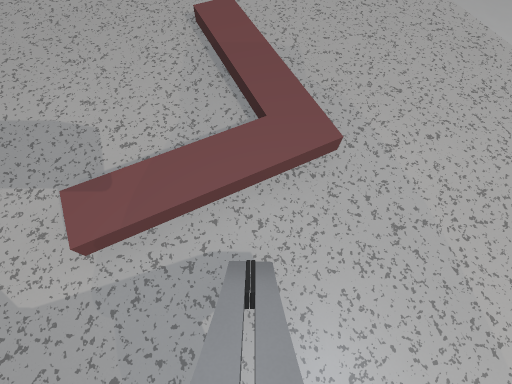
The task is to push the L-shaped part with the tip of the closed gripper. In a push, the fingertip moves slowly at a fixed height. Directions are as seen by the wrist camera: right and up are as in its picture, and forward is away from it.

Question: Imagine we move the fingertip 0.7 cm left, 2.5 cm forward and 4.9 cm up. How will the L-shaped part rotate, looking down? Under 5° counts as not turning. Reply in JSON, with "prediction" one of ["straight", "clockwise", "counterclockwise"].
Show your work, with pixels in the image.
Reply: The push goes from (250, 267) to (237, 147).
In the image, it goes mostly up.
The center of mass is at (230, 108).
The push's line passes through the center of mass.
Pushing up, through the center of mass, slides it with almost no turn.
Answer: {"prediction": "straight"}
